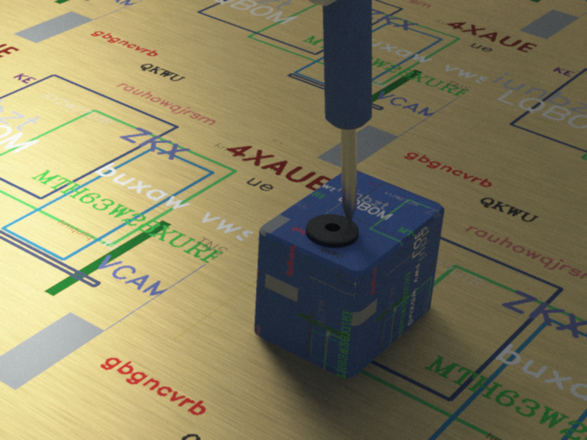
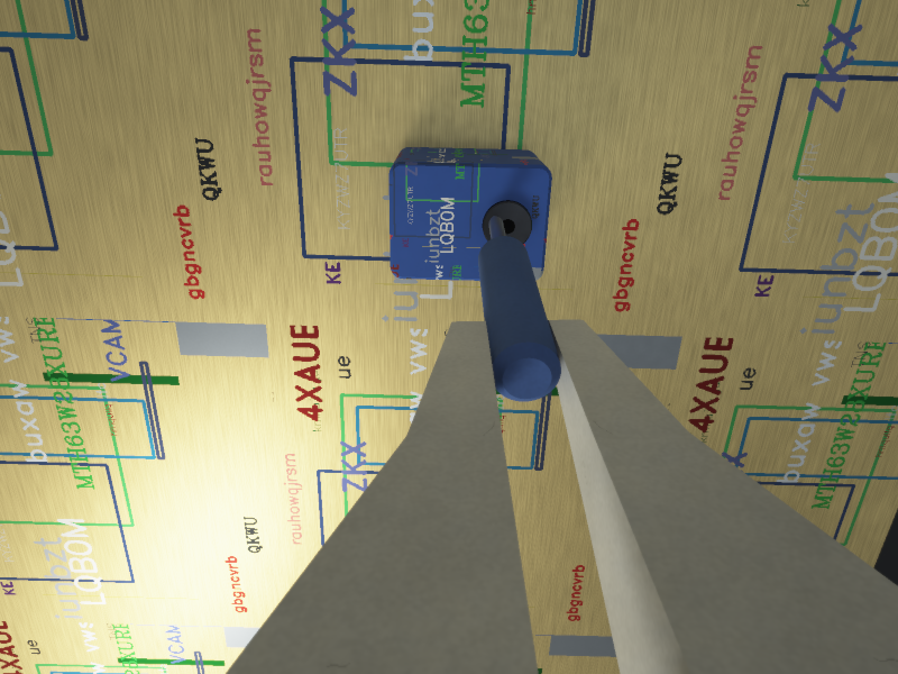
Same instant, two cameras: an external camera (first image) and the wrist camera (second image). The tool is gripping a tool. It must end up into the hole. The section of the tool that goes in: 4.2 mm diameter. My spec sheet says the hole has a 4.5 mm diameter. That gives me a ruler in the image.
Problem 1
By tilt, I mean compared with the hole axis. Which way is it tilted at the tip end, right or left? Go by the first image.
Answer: right
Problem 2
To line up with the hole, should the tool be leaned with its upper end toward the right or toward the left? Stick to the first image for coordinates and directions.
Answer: Its upper end should be leaned toward the right.
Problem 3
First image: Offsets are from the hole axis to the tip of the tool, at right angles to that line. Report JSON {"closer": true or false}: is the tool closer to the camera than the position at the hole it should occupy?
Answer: {"closer": false}
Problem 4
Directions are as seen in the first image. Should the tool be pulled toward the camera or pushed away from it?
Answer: pulled
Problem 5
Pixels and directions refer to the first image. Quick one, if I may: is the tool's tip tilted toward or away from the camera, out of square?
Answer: Toward
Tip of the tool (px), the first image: (349, 224)
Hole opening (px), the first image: (332, 227)
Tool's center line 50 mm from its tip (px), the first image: (347, 58)
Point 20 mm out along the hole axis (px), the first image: (338, 165)
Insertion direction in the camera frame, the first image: [-0.06, 0.85, 0.53]
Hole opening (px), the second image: (507, 226)
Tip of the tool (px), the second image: (494, 216)
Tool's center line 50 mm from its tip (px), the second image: (508, 287)
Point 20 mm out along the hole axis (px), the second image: (513, 244)
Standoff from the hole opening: 0.2 mm
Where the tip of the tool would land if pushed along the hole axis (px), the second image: (494, 216)
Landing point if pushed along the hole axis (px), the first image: (349, 225)
